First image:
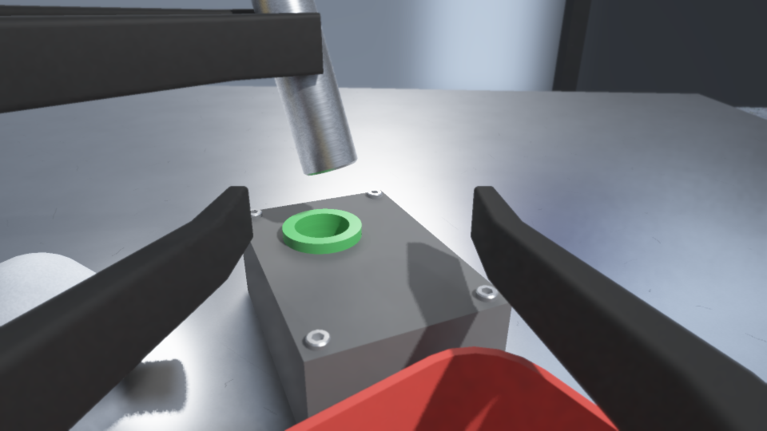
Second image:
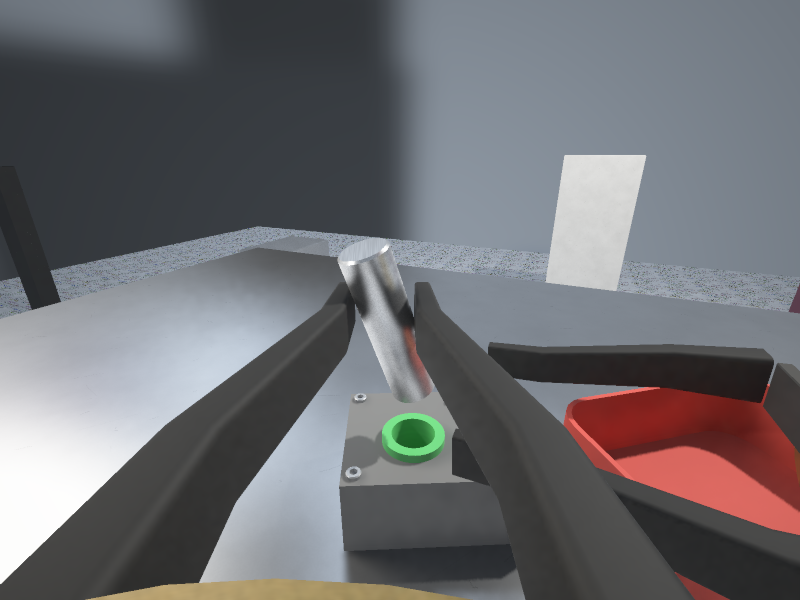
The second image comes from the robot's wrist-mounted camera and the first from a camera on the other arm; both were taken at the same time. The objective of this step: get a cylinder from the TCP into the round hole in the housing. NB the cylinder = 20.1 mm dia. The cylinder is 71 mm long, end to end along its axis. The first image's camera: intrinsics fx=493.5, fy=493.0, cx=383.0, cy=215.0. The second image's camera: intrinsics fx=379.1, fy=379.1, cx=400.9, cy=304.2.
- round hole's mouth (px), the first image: (322, 225)
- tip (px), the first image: (331, 168)
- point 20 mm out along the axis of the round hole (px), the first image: (319, 174)
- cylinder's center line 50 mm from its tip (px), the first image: (289, 24)
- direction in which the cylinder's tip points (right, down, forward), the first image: [0.25, 0.94, 0.22]
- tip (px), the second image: (413, 387)
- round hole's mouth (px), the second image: (413, 432)
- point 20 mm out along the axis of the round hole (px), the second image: (413, 396)
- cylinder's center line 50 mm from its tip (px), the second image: (380, 296)
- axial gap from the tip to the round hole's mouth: 2.19 cm
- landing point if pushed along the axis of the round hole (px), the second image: (413, 426)
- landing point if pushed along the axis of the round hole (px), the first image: (333, 223)
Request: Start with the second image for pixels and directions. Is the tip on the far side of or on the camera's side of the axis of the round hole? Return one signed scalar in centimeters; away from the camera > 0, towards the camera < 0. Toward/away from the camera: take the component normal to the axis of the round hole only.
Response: 0.44
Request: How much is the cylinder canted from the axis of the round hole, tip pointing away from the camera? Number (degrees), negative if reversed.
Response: 11
